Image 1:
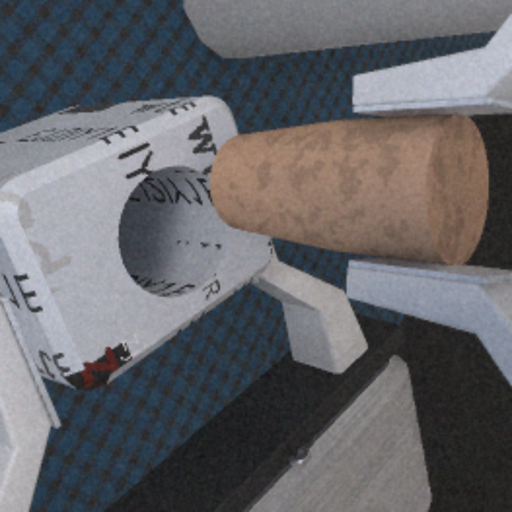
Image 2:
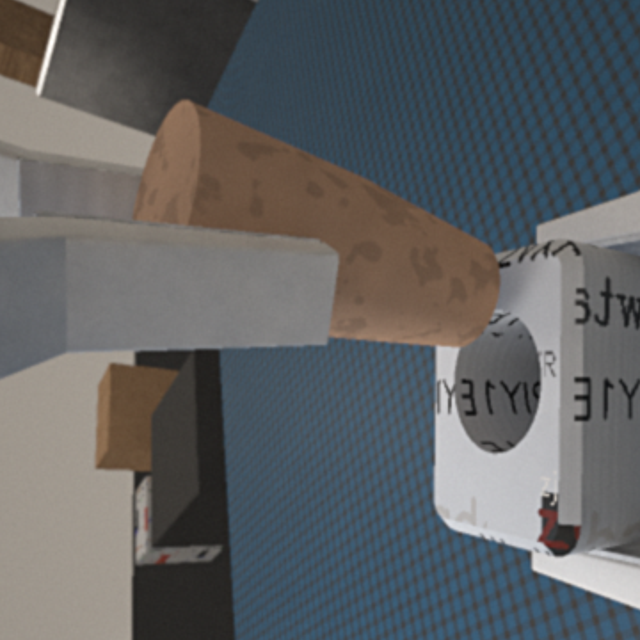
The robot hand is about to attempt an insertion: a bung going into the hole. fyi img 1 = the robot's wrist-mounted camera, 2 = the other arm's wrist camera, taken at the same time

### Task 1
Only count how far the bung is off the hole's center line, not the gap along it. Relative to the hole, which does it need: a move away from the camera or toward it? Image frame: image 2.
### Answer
toward

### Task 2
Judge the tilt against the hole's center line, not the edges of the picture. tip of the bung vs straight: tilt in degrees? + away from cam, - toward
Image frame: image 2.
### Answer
+3°

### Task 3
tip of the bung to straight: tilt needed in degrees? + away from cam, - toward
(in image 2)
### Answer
-3°

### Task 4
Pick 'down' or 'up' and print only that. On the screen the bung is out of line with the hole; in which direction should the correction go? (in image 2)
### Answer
down

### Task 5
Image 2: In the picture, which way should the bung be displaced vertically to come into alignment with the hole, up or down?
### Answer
Down

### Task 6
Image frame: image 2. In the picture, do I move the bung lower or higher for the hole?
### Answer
Move it lower in the picture.

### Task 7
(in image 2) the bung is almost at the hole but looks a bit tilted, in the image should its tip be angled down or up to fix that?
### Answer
its tip should be angled up.
